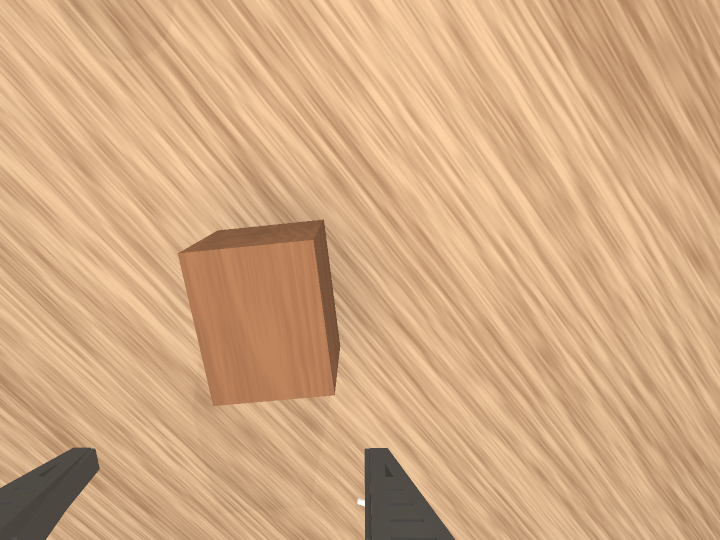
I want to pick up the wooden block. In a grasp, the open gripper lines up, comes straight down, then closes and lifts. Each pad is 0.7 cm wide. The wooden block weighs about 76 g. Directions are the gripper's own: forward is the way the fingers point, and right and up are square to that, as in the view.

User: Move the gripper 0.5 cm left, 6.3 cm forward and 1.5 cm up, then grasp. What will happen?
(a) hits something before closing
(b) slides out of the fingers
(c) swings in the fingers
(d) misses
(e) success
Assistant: e

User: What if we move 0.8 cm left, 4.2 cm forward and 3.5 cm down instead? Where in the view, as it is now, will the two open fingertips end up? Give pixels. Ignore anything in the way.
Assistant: (159, 454) and (341, 455)

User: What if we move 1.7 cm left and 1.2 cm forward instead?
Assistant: (66, 427) and (306, 428)
